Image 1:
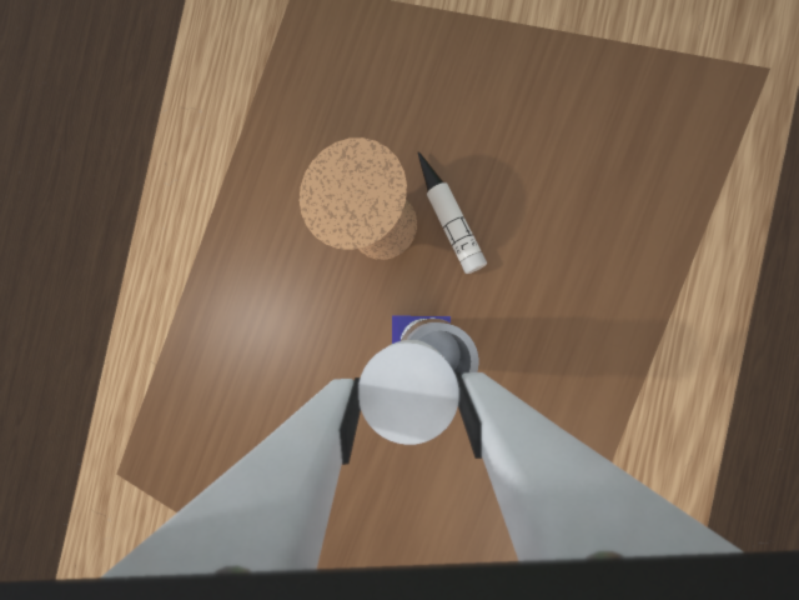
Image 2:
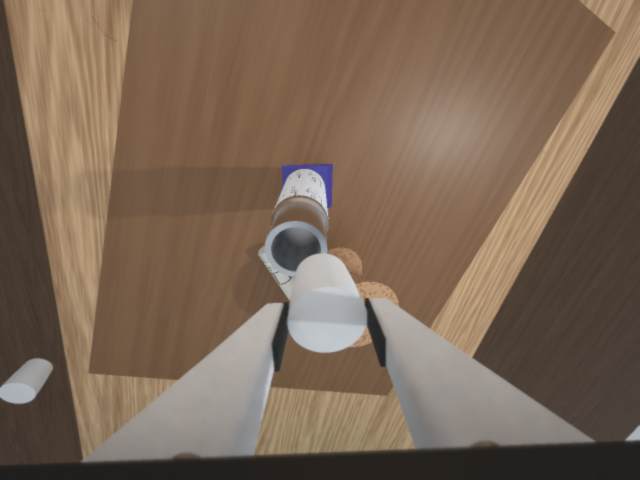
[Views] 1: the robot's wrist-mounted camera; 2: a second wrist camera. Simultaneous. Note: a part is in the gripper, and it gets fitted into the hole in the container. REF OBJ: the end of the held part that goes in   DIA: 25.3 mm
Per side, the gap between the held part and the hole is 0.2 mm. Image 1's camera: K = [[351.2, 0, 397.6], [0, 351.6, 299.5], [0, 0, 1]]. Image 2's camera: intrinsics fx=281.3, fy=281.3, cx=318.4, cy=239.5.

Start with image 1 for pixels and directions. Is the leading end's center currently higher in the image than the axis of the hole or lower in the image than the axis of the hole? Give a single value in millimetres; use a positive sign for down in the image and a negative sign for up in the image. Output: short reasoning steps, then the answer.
Leading end at (411, 372), hole at (440, 361)
Gap along the axis ≈ 26.6 mm
Pushed straight in, it lands at (410, 362)
Its miss has a component of 1.5 px down in the image
Scale that way ≈ 2.38 px/mm
Offset = 1.5 / 2.38 = 0.6 mm
Answer: 0.6
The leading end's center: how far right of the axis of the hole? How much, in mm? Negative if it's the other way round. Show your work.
Leading end at (411, 372), hole at (440, 361)
Gap along the axis ≈ 26.6 mm
Pushed straight in, it lands at (410, 362)
Its miss has a component of 29.9 px left
Scale that way ≈ 2.36 px/mm
Offset = 29.9 / 2.36 = 12.7 mm
Answer: -12.7
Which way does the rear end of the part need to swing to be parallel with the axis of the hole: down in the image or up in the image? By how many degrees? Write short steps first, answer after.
Leading end at (411, 372)
20 mm back along its center line: (409, 385)
If it were straight, that would be at (413, 382)
The difference has a component of 3.3 px down in the image
At about 3.47 px/mm, that's 3.3 / 3.47 = 1.0 mm
Its rear end leans asin(1.0 / 20) = 3° that way, so its leading end points up in the image
Answer: 3 degrees up
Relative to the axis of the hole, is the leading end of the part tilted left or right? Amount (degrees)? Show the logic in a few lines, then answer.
Leading end at (411, 372)
20 mm back along its center line: (409, 385)
If it were straight, that would be at (413, 382)
The difference has a component of 3.8 px left
At about 3.43 px/mm, that's 3.8 / 3.43 = 1.1 mm
Its rear end leans asin(1.1 / 20) = 3° that way, so its leading end points right
Answer: 3 degrees right
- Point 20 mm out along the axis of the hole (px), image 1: (446, 367)
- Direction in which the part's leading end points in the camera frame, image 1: [0.07, 0.01, 1.00]
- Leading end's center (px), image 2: (321, 277)
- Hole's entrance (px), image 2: (296, 250)
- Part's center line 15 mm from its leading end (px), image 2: (324, 297)
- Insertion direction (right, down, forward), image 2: [-0.01, -0.43, 0.91]
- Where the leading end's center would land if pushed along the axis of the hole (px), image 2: (320, 249)
